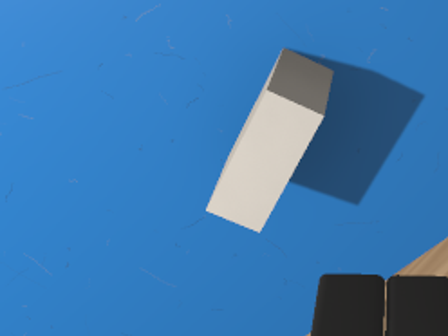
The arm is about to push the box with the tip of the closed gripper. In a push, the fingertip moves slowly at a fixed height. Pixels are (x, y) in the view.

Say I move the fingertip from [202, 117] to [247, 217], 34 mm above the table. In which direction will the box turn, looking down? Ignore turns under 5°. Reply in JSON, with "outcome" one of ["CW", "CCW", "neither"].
{"outcome": "CCW"}
